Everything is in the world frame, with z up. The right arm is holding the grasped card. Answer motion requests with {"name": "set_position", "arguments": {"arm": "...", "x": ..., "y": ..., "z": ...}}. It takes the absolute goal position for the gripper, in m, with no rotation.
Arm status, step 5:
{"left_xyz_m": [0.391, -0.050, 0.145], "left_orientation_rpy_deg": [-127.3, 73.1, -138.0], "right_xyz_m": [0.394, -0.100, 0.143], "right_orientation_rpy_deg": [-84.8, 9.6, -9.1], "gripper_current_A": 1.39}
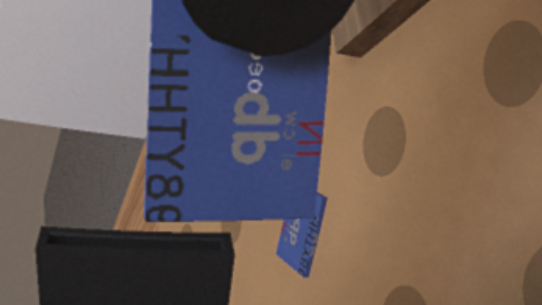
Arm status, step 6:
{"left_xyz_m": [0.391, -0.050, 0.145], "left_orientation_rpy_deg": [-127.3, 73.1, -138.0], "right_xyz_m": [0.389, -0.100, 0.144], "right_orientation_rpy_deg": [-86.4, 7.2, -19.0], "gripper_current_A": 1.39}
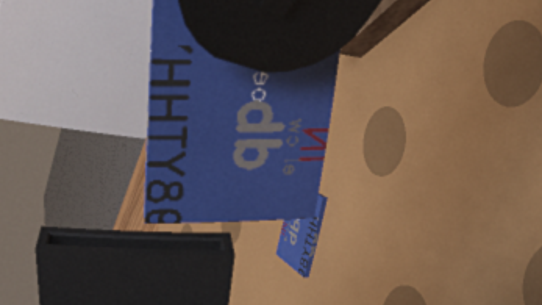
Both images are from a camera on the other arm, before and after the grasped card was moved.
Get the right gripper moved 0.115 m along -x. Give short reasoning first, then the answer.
Now at [0.389, -0.100, 0.144]
Move by [-0.115, 0.000, 0.000]
x: 0.389 - 0.115 = 0.274
y: -0.100 + 0.000 = -0.100
z: 0.144 + 0.000 = 0.144
=> {"name": "set_position", "arguments": {"arm": "right", "x": 0.274, "y": -0.100, "z": 0.144}}
